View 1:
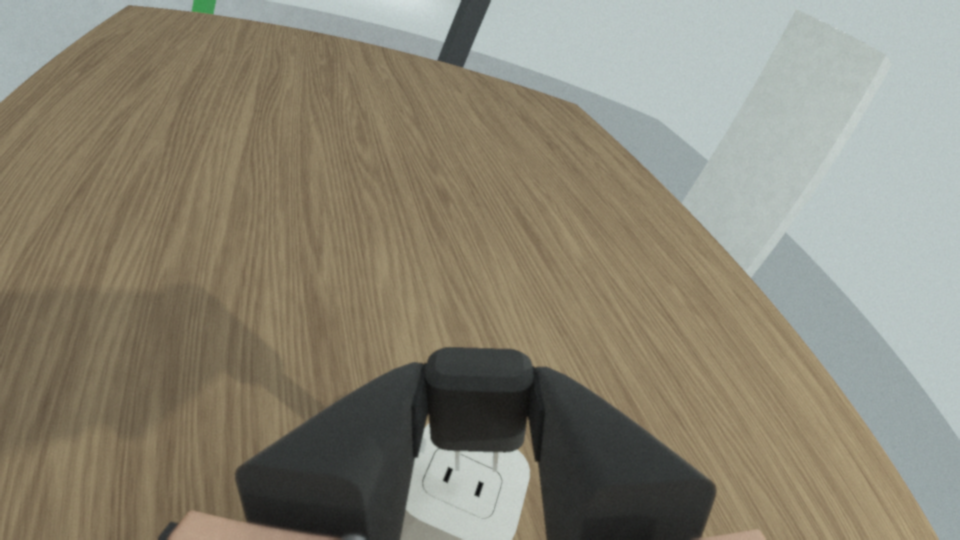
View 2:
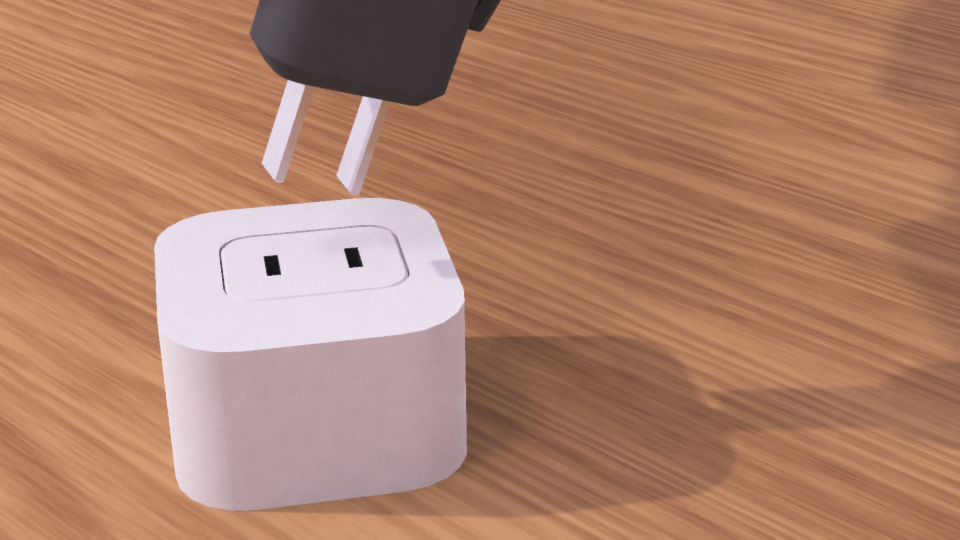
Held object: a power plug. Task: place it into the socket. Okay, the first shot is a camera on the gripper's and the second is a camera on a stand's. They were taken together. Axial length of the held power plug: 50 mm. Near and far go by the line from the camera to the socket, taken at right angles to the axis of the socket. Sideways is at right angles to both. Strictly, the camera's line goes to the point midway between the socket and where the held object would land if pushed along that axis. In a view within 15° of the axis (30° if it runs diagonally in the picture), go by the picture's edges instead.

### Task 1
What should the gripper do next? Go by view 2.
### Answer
Swing the power plug's back end 21° left and 3° to the near side, pivoting on its bottom. Twist it 14° clockwise, as seen from its back end. Then slide it straight in.

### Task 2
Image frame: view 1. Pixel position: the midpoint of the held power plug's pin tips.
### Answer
(476, 464)

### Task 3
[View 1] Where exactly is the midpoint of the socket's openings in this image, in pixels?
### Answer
(463, 482)

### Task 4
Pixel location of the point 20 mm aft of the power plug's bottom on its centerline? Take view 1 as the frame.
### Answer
(477, 429)

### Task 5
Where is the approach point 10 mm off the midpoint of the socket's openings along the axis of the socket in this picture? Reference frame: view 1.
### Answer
(473, 469)

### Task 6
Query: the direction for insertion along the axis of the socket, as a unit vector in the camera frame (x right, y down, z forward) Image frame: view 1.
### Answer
[-0.37, 0.75, 0.55]

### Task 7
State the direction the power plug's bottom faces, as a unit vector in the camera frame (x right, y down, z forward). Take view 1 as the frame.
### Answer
[-0.02, 0.84, 0.54]

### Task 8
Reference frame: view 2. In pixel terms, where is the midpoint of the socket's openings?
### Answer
(313, 261)

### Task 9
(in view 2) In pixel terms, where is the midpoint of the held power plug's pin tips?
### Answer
(310, 180)

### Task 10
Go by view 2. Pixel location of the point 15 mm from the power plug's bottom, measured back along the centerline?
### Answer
(339, 90)

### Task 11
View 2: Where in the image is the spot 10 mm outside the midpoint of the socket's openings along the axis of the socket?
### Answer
(309, 203)

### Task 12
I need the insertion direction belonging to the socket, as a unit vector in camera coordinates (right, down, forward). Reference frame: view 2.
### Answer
[0.01, 0.89, 0.46]

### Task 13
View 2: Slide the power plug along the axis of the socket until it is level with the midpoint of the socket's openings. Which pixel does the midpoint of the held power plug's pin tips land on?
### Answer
(315, 260)

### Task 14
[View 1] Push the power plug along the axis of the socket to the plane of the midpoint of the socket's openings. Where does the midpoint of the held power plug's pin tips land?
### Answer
(462, 481)

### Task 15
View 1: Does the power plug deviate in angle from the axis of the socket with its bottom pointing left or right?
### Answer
Right

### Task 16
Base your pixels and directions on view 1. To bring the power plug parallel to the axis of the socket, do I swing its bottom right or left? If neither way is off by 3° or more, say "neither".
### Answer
Left
